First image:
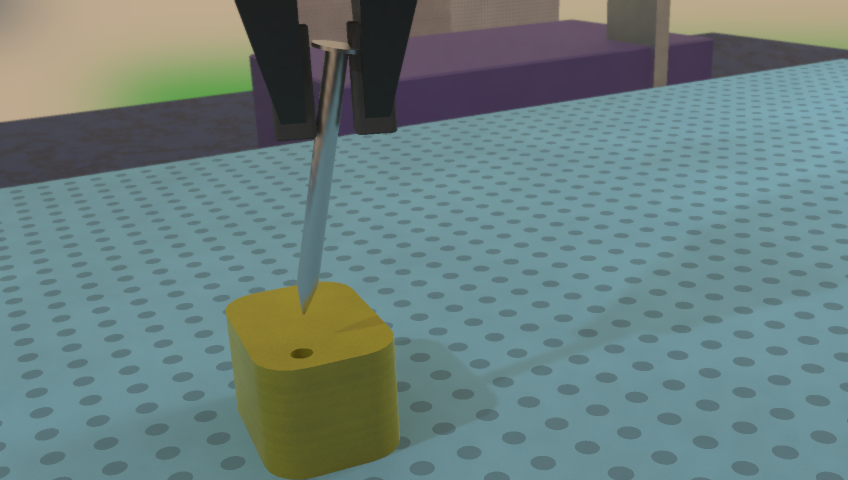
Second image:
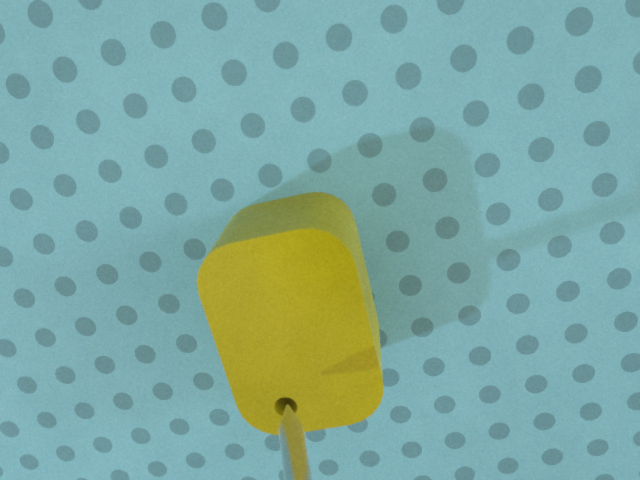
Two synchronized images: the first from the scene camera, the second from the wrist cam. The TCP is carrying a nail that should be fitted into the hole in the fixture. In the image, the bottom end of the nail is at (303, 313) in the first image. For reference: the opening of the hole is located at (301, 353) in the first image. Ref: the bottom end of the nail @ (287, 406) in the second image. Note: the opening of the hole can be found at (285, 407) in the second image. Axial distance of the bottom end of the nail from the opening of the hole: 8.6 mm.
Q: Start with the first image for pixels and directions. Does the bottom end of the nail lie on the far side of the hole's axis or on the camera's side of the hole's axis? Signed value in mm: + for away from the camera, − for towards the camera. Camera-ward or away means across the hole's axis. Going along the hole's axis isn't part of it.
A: 6.6
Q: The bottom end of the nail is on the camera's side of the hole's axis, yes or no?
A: no
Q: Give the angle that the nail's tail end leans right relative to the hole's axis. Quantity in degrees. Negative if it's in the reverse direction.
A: 11
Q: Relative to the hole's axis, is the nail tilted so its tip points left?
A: yes
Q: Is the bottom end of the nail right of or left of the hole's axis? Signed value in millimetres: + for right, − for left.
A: 1.5
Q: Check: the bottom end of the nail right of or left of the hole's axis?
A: right
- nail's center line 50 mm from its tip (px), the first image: (326, 135)
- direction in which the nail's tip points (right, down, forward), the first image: [-0.16, 0.94, 0.31]
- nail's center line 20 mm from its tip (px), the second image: (295, 462)
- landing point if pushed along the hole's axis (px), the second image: (291, 386)
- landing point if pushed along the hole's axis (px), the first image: (306, 342)
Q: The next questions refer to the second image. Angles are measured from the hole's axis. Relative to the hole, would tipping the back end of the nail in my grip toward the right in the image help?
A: No
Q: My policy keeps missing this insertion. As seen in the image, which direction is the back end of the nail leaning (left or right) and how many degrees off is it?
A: Right, 11 degrees
